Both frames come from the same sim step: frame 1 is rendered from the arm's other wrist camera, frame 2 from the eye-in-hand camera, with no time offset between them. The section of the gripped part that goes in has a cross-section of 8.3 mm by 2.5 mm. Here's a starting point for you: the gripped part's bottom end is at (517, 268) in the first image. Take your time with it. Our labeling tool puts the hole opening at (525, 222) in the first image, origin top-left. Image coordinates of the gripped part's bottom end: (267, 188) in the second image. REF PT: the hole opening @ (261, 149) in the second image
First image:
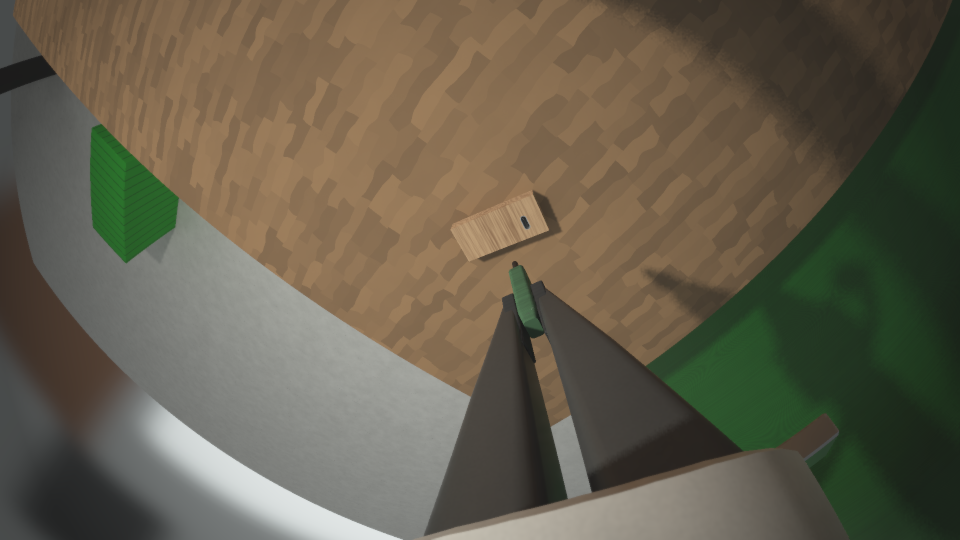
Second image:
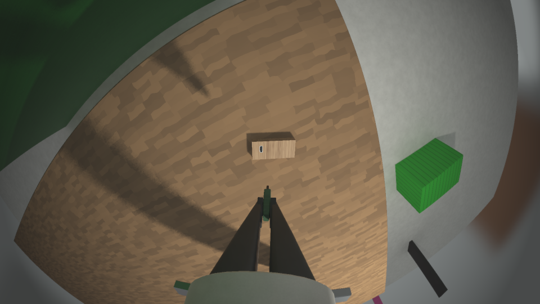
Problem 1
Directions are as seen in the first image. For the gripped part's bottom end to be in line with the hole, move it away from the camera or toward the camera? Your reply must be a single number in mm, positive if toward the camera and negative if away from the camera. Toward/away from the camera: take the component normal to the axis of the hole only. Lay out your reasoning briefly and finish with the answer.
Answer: The first image: leading end at (517, 268), hole at (525, 222)
The second image: leading end at (267, 188), hole at (261, 149)
Let g be the gap along the axis, d the offset away from the first image's camera, and s the offset to the right in the first image
s ≈ -4.1 mm
In the first image it looks 19.6 mm out along the axis: 0.41 g + 0.91 d + 0.02 s = 19.6
In the second image it looks 40.2 mm out along the axis: 0.43 g - 0.75 d - 0.51 s = 40.2
Solving: g = 70.8 mm, d = -10.2 mm
=> -10.2
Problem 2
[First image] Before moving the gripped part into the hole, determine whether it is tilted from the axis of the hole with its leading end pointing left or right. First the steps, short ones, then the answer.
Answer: Leading end at (517, 268)
30 mm back along its center line: (528, 307)
If it were straight, that would be at (516, 312)
The difference has a component of 12.2 px right
At about 2.79 px/mm, that's 12.2 / 2.79 = 4.4 mm
Its back end leans asin(4.4 / 30) = 8° that way, so its leading end points left
=> left
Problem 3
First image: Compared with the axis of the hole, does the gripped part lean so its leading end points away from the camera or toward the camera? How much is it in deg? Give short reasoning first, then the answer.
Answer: Leading end at (517, 268)
30 mm back along its center line: (528, 307)
If it were straight, that would be at (516, 312)
The difference has a component of 4.0 px toward the camera
At about 2.2 px/mm, that's 4.0 / 2.2 = 1.8 mm
Its back end leans asin(1.8 / 30) = 3° that way, so its leading end points away from the camera
=> away, 3°
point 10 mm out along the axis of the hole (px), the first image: (525, 229)
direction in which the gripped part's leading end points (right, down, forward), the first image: [-0.04, -0.47, 0.88]
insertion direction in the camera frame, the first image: [0.10, -0.52, 0.85]
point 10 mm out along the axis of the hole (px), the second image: (261, 152)
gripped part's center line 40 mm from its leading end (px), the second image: (266, 216)
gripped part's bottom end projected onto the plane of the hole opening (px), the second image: (261, 156)
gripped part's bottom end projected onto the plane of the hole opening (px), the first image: (518, 207)
